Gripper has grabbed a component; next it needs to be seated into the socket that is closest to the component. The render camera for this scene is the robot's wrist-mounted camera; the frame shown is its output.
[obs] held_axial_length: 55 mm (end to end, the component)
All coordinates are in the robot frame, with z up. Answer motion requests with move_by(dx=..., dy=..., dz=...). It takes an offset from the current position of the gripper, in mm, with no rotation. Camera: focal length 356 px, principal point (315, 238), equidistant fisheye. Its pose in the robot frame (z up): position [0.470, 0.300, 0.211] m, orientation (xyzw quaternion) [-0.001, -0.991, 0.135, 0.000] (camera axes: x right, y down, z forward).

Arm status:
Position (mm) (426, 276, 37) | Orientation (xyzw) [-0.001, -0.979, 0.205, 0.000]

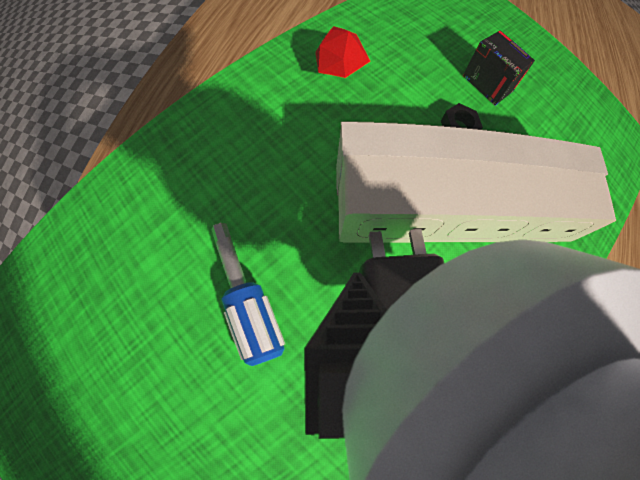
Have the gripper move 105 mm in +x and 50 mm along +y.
move_by(dx=105, dy=50, dz=0)
